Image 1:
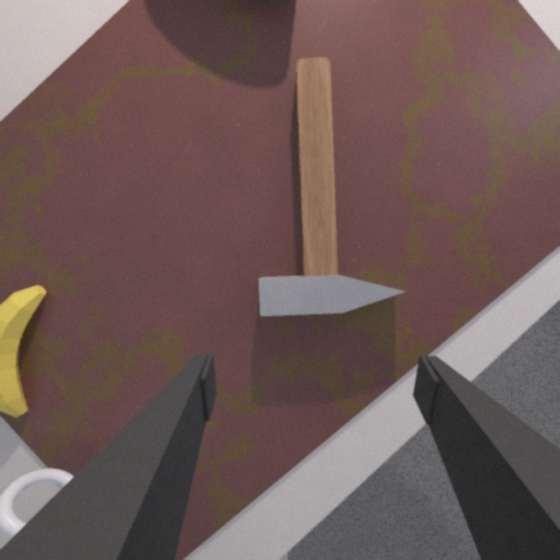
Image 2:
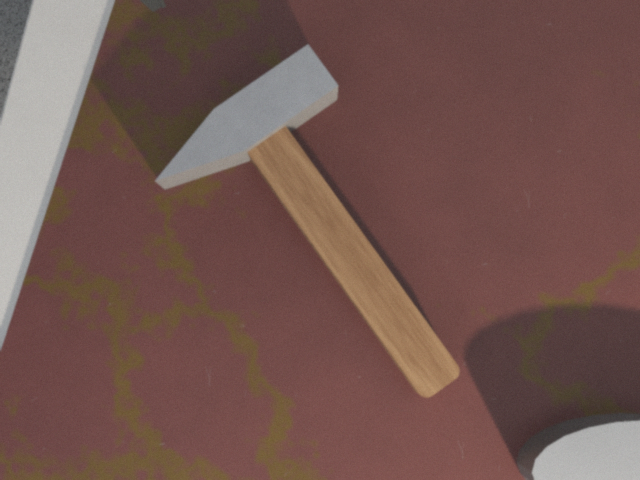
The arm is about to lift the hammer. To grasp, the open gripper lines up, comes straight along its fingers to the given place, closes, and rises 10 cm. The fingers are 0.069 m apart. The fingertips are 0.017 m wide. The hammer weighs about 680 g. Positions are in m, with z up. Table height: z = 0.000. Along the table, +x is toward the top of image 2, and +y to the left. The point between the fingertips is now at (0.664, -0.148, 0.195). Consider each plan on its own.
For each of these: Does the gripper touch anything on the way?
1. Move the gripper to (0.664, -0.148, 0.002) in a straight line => Yes
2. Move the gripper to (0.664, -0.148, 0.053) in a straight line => No
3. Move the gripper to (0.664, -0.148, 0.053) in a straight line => No
